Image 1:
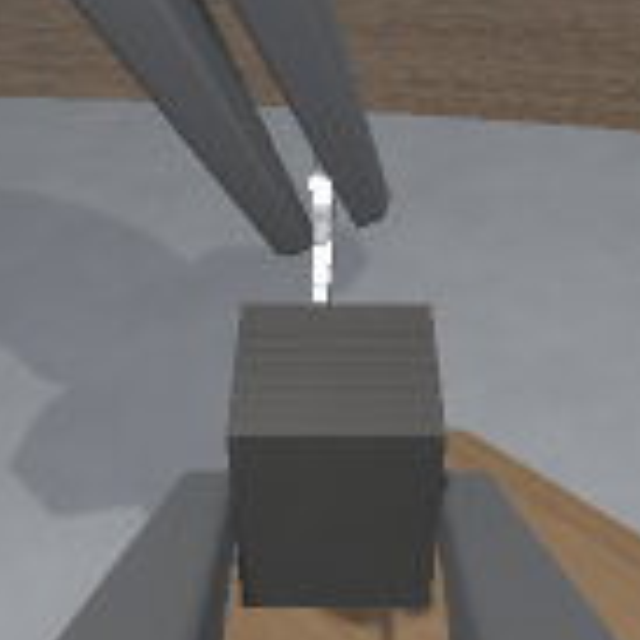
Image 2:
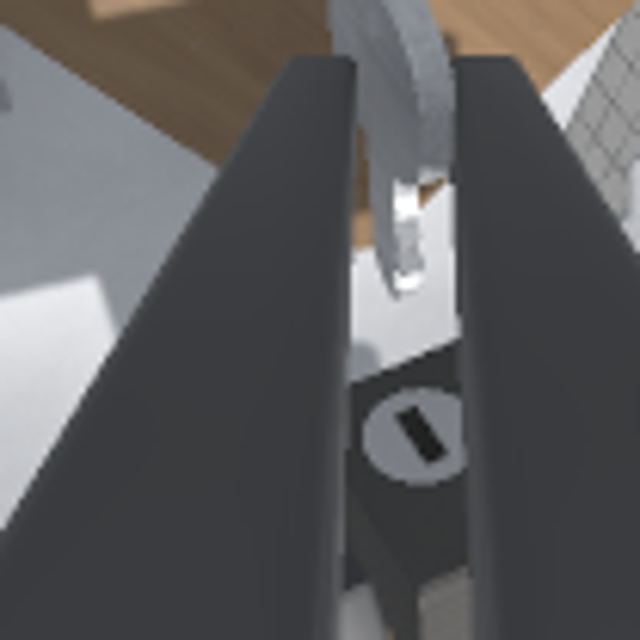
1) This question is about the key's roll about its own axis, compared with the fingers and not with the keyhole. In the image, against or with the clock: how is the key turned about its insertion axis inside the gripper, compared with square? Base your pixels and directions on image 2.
against the clock
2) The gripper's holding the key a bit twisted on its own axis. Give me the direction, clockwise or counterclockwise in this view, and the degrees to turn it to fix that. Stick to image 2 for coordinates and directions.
Clockwise, 25°
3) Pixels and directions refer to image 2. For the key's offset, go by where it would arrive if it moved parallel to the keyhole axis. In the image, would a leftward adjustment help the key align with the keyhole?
No
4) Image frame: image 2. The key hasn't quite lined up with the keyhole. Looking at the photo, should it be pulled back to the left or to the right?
It should be pulled back to the right.
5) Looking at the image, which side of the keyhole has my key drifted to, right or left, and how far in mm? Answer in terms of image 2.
Left, 1 mm
